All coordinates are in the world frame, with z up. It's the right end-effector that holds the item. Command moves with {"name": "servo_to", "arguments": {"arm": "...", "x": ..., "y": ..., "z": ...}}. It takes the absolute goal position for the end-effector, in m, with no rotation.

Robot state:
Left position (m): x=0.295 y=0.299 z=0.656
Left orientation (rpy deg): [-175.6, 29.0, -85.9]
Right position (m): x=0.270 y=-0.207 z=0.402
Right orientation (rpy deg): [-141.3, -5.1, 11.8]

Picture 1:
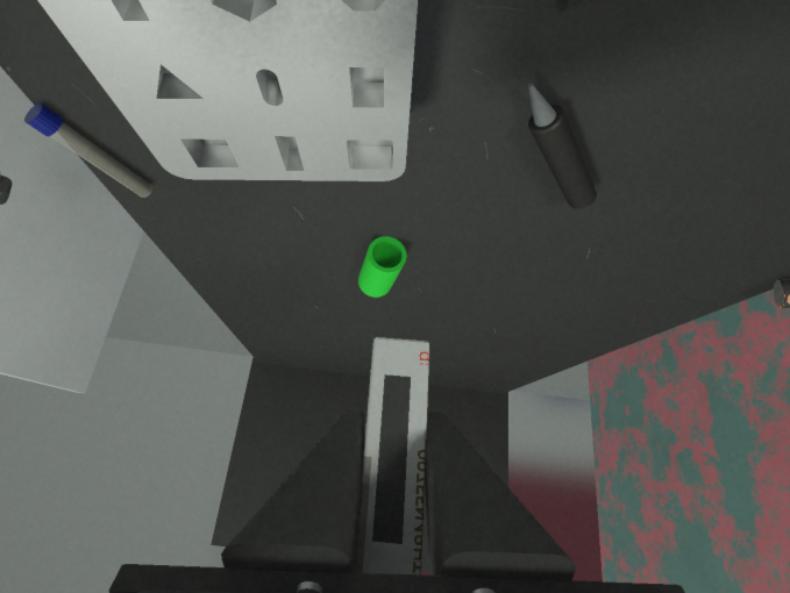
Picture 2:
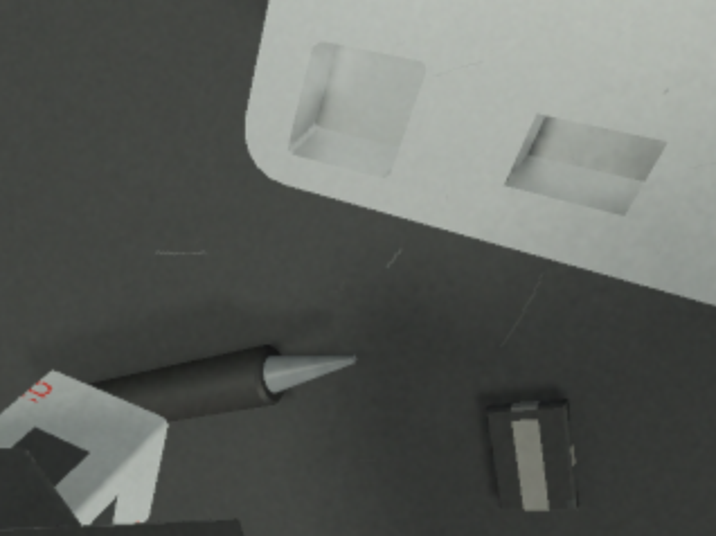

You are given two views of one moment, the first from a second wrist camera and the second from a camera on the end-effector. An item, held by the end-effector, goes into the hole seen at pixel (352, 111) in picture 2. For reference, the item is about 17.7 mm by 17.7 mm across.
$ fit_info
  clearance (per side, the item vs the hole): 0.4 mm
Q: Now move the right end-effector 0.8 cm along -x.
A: {"name": "servo_to", "arguments": {"arm": "right", "x": 0.262, "y": -0.207, "z": 0.402}}
